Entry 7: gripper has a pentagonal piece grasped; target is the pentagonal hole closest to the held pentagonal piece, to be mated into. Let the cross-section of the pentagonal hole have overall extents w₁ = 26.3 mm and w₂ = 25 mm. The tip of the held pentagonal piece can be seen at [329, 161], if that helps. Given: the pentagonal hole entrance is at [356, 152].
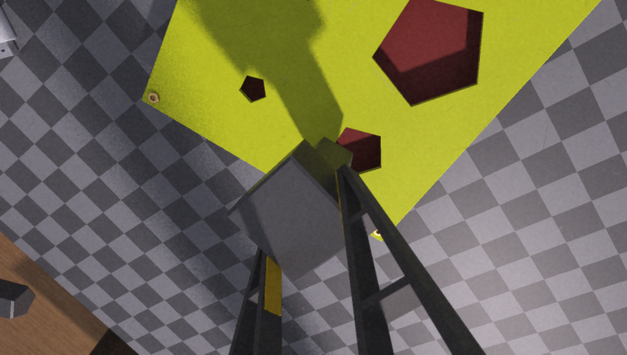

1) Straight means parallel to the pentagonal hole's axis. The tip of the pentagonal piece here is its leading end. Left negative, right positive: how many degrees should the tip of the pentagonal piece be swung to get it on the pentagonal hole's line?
-6°
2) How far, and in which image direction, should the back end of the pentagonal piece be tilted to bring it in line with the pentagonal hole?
6° to the right
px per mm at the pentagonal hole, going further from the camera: 1.9
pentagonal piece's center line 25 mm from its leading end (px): [315, 185]
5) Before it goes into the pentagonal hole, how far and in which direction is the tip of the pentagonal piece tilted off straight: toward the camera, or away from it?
3° away from the camera
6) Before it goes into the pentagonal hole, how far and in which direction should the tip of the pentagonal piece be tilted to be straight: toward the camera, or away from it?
3° toward the camera
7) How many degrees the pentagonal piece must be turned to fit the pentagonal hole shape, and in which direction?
13° counterclockwise
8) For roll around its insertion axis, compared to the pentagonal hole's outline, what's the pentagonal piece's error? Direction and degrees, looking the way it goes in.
Clockwise 13°
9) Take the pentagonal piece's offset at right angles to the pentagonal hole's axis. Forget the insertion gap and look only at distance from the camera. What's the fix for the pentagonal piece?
Move it toward the camera.
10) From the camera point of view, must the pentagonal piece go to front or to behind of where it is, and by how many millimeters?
To front, 2 mm
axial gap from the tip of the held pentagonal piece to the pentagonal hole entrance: 11 mm
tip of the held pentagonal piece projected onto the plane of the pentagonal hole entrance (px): [331, 151]
